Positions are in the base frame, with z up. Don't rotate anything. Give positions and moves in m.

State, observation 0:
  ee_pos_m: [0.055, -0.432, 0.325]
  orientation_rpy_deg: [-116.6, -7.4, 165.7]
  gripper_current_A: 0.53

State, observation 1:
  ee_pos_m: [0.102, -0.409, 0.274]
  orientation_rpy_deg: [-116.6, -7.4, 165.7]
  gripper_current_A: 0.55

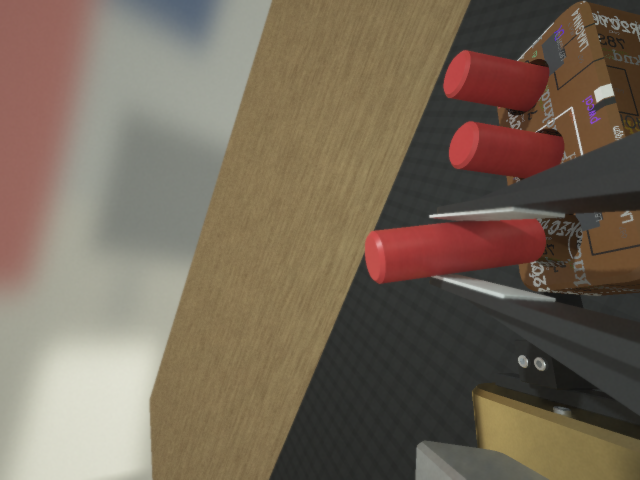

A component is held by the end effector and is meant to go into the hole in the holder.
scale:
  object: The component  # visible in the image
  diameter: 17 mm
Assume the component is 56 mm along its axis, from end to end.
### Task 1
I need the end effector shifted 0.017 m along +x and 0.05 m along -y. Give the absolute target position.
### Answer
[0.119, -0.459, 0.274]
